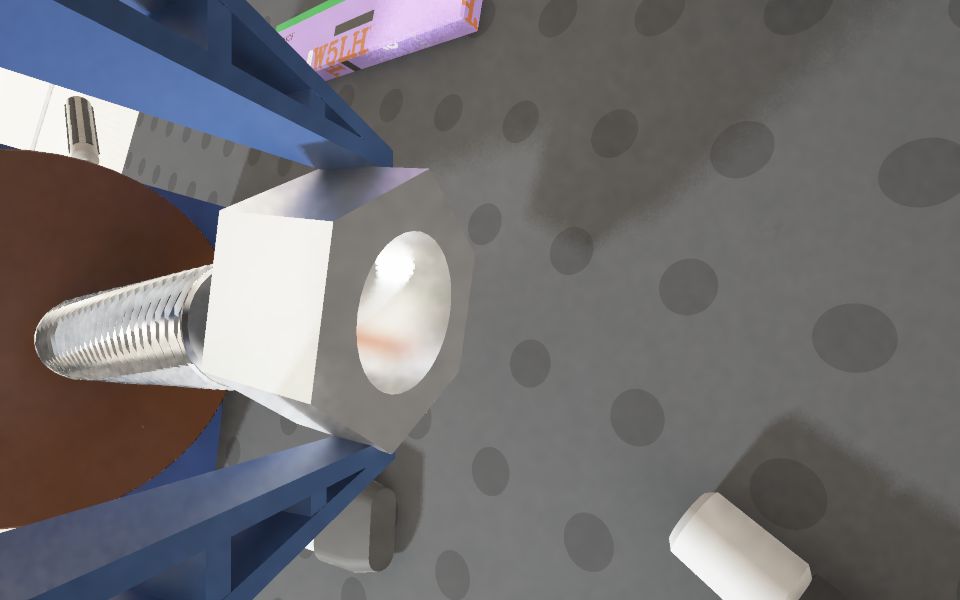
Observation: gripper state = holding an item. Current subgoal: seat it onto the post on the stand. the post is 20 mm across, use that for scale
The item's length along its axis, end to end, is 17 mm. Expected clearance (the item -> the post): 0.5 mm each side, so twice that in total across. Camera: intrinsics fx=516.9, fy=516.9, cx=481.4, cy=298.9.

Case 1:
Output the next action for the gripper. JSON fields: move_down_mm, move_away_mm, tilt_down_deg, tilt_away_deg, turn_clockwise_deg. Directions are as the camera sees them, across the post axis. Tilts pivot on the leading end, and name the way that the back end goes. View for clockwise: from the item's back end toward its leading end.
{"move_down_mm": 3.1, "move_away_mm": -4.1, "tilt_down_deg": -13, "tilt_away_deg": -12, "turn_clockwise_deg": 0}
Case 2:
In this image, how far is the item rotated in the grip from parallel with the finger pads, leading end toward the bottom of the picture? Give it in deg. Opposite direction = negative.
-9.4
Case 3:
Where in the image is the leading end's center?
(310, 295)
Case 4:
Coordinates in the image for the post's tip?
(253, 323)
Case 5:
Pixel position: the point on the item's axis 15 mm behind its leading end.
(397, 310)
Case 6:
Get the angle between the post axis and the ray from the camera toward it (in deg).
28.0 degrees
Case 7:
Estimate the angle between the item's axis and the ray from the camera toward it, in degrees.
46.6 degrees
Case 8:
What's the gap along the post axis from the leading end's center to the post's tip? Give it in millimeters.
9 mm
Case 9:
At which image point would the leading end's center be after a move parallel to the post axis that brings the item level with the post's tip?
(276, 299)
